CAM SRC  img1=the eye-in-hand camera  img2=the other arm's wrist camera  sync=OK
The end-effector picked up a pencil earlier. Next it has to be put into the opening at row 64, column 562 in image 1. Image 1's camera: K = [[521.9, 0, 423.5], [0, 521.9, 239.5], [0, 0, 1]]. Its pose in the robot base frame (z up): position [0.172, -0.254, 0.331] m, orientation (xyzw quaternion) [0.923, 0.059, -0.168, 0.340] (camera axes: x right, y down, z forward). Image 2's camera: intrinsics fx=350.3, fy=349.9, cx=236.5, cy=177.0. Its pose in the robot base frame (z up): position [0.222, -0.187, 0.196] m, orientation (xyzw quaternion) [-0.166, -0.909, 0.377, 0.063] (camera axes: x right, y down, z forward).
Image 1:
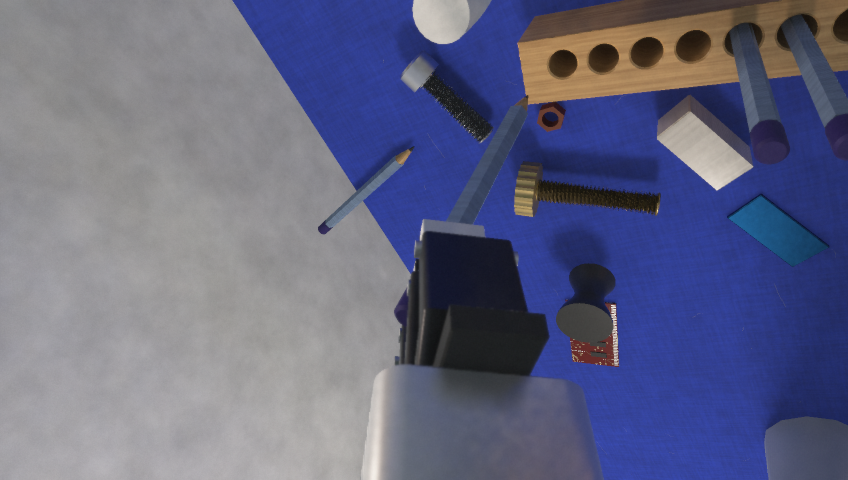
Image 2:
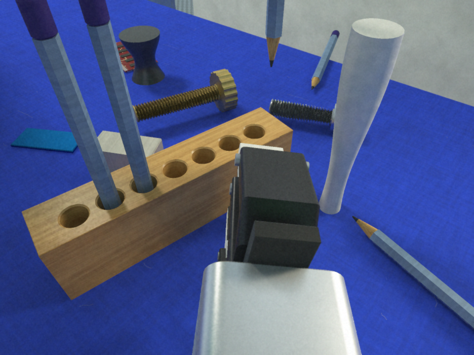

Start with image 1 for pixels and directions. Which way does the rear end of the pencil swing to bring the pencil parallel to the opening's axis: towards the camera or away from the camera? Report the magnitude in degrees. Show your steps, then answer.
Leading end at (527, 95)
50 mm back along its center line: (499, 148)
If it were straight, that would be at (501, 146)
The difference has a component of 3.7 px away from the camera
At about 2.12 px/mm, that's 3.7 / 2.12 = 1.7 mm
Its rear end leans asin(1.7 / 50) = 2° that way, so its leading end points towards the camera
Answer: 2° towards
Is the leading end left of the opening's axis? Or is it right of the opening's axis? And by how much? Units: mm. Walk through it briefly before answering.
Leading end at (527, 95), opening at (562, 64)
Gap along the axis ≈ 46.4 mm
Pushed straight in, it lands at (545, 60)
Its miss has a component of 17.3 px left
Scale that way ≈ 1.86 px/mm
Offset = 17.3 / 1.86 = 9.3 mm
Answer: 9.3 mm left
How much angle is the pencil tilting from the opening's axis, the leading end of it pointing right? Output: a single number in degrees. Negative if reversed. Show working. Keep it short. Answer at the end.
Leading end at (527, 95)
50 mm back along its center line: (499, 148)
If it were straight, that would be at (501, 146)
The difference has a component of 1.2 px left
At about 2.44 px/mm, that's 1.2 / 2.44 = 0.5 mm
Its rear end leans asin(0.5 / 50) = 1° that way, so its leading end points right
Answer: 1
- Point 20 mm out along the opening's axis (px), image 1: (556, 78)
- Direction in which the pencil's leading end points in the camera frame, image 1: [0.37, -0.63, 0.69]
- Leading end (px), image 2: (271, 66)
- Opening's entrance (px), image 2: (254, 131)
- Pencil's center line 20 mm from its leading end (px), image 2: (273, 33)
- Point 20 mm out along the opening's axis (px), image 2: (255, 106)
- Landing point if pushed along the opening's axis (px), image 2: (267, 128)
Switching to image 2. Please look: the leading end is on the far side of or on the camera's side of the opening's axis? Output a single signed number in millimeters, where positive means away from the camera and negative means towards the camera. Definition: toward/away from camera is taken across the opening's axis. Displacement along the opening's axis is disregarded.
3.2
